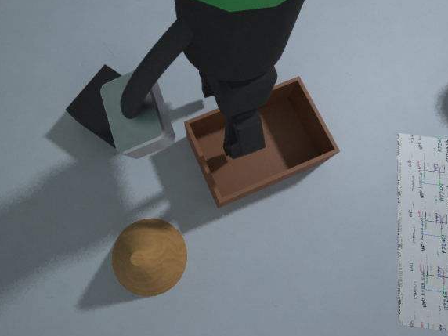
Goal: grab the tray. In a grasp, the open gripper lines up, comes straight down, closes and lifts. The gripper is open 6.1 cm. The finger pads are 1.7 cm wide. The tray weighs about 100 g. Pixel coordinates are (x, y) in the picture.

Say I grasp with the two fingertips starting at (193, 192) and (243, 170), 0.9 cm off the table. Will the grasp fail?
No.
